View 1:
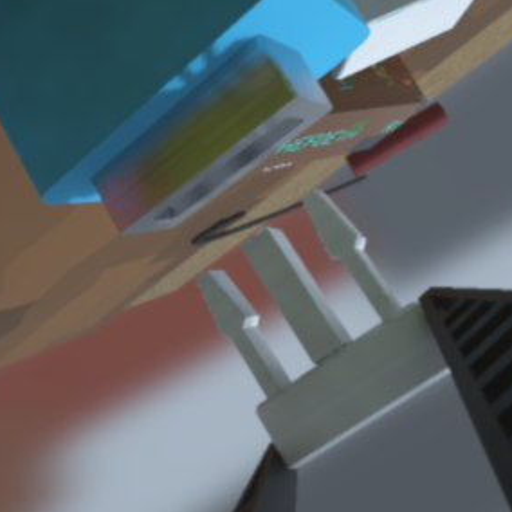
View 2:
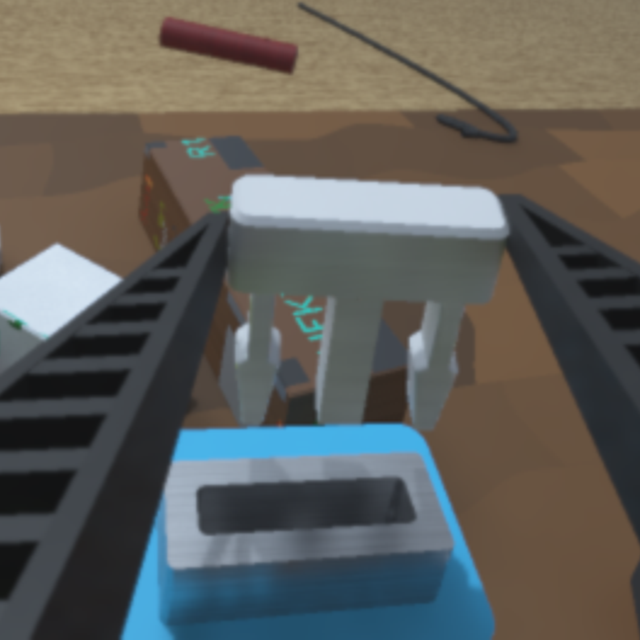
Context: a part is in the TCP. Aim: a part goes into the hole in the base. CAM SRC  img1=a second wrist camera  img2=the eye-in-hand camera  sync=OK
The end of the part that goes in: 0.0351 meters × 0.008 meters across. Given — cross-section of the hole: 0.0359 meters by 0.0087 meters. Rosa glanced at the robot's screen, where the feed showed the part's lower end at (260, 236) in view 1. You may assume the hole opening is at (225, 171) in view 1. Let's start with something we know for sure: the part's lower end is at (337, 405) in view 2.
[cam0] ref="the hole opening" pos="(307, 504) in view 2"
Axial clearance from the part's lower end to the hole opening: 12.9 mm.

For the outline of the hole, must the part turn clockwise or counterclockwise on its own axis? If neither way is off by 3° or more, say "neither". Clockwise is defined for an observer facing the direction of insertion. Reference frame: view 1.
counterclockwise
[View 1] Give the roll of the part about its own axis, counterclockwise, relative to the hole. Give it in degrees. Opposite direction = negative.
-9
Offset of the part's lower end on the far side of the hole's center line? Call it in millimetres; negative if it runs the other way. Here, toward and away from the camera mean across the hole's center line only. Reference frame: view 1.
9
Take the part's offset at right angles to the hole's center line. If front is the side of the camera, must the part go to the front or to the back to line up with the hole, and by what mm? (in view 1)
To the front, 9 mm.
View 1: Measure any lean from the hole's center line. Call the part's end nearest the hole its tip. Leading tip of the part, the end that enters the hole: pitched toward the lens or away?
Away
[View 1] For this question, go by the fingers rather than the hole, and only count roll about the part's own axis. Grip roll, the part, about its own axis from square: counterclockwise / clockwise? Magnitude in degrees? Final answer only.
counterclockwise, 3°
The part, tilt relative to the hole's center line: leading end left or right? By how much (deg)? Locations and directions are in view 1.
left, 2°
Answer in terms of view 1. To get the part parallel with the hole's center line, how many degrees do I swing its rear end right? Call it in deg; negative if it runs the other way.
-2
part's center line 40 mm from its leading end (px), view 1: (367, 404)
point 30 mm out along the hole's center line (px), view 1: (303, 305)
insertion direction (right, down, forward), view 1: [-0.50, -0.86, 0.08]
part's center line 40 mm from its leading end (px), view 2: (368, 217)
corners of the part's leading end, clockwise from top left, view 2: (243, 382), (427, 389), (434, 430), (241, 423)
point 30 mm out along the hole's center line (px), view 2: (340, 360)
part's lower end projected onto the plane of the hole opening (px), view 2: (323, 462)
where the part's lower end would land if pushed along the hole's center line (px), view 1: (229, 183)
